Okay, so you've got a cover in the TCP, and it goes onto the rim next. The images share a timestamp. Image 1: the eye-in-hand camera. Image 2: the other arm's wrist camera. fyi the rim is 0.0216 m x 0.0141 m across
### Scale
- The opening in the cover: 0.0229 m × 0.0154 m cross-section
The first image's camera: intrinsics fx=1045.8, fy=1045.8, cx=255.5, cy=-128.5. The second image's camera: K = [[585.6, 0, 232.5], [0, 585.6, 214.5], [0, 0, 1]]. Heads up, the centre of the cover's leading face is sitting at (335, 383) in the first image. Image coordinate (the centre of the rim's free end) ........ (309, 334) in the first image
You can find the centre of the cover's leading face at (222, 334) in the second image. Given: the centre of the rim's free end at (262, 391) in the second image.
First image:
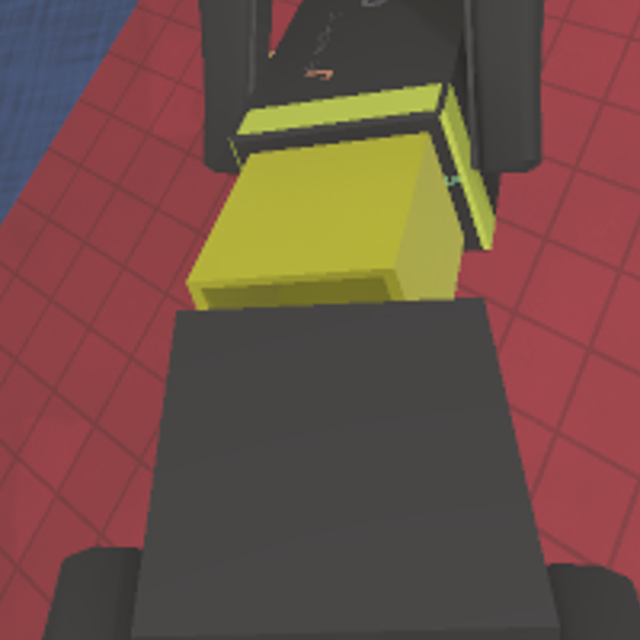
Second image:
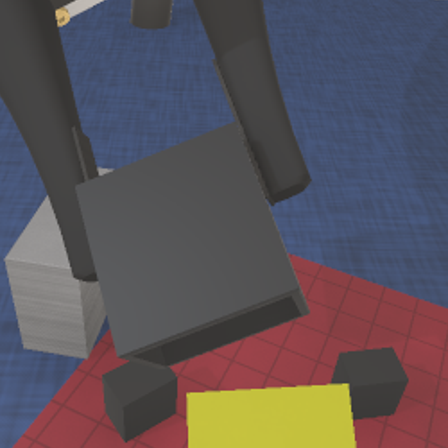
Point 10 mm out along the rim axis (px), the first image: (280, 420)
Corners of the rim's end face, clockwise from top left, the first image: (186, 282), (394, 267), (437, 389), (233, 393)
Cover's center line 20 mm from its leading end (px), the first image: (345, 619)
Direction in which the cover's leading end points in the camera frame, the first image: [0.03, -0.36, 0.93]
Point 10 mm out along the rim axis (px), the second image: (257, 321)
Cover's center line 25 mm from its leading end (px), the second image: (175, 187)
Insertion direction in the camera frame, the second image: [0.06, 0.94, -0.34]
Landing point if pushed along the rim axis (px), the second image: (226, 392)
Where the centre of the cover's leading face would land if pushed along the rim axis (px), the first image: (354, 315)
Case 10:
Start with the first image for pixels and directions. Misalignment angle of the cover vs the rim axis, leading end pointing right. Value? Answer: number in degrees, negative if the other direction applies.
-14.7
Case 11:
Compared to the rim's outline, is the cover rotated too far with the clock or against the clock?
with
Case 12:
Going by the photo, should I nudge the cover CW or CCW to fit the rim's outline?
Nudge it 14.7° CCW.
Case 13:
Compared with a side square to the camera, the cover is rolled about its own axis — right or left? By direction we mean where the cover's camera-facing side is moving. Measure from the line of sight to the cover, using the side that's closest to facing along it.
Left
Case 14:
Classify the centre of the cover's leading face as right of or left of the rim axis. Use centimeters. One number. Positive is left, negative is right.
-0.4
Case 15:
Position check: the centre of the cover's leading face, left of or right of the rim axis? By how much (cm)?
Right, 0.4 cm
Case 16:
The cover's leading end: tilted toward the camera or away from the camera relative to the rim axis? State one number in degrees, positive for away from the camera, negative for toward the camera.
+4.1
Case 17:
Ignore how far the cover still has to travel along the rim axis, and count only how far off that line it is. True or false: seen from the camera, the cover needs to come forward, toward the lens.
False
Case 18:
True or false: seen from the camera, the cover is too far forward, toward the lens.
True
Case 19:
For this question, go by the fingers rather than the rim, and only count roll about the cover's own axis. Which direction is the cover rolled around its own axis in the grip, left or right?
Left
